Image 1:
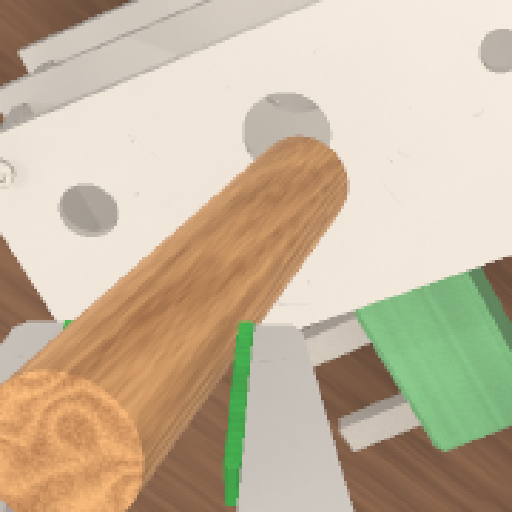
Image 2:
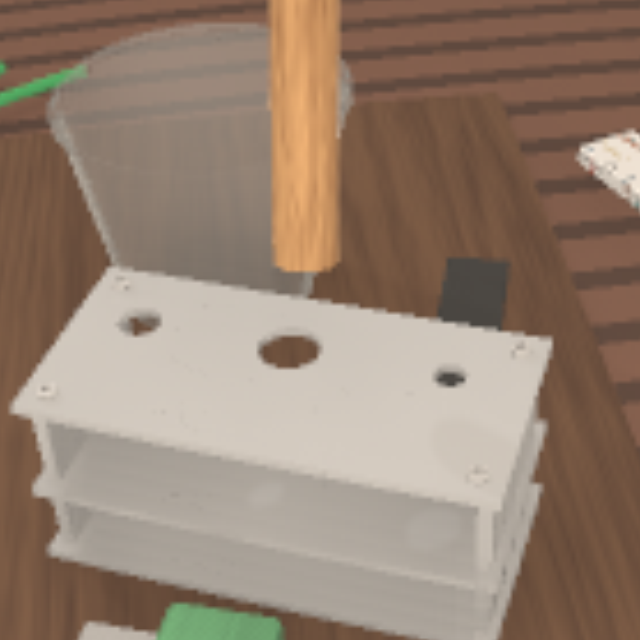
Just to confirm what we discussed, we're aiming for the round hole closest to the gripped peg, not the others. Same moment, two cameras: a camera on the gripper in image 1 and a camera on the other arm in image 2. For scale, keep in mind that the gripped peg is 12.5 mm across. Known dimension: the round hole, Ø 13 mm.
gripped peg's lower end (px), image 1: (301, 184)
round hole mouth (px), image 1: (286, 134)
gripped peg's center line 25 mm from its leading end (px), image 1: (255, 234)
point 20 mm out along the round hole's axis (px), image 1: (276, 196)
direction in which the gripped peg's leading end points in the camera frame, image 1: [0.17, -0.34, 0.93]
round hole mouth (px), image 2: (289, 347)
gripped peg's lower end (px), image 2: (305, 260)
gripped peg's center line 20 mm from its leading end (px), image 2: (304, 160)
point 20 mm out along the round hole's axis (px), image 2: (283, 267)
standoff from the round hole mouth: 21.7 mm
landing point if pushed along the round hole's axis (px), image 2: (311, 347)
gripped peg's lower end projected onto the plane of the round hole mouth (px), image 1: (309, 117)

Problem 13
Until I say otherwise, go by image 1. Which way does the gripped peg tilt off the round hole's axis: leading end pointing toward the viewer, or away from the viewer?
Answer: away

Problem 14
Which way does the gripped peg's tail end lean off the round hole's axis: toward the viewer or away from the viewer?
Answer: toward

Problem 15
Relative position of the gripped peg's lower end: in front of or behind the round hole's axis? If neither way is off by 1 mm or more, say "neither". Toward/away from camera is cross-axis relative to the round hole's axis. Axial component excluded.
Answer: in front

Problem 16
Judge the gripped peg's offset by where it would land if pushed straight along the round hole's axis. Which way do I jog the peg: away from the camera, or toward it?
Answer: away

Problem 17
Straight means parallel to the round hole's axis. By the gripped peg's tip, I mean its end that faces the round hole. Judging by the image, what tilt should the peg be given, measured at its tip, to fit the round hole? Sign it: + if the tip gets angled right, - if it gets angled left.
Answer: -10.3°

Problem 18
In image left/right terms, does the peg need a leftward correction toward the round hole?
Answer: Yes

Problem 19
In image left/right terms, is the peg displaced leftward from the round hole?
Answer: No
